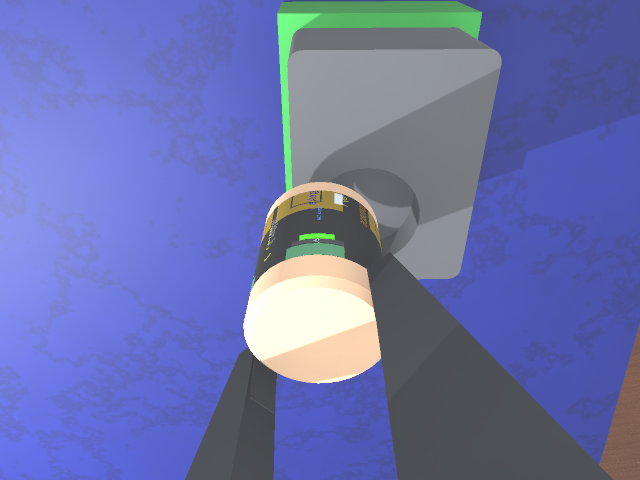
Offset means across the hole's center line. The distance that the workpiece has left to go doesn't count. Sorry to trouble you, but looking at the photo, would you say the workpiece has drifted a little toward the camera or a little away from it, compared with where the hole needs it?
toward

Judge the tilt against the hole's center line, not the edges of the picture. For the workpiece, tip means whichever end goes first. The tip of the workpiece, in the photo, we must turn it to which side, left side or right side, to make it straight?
left

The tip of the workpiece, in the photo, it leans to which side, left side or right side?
right

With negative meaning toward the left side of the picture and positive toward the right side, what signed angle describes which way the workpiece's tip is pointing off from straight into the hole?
+2°

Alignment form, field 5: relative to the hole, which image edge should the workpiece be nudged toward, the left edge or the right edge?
Right edge

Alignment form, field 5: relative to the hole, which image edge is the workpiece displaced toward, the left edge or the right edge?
Left edge
